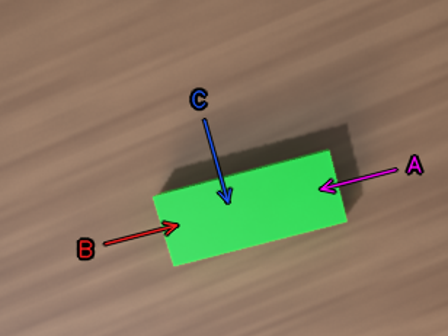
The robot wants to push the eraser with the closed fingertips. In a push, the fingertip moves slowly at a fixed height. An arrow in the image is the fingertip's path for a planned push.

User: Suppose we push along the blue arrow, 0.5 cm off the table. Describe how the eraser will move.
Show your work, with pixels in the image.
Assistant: The push goes from [204, 119] to [227, 202].
In the image, it goes mostly down.
The center of mass is at [251, 207].
The push's line passes left of the center of mass.
Pushing down, left of the center of mass, turns it counterclockwise.
Answer: It slides, and turns counterclockwise by about 20° (seen from above).
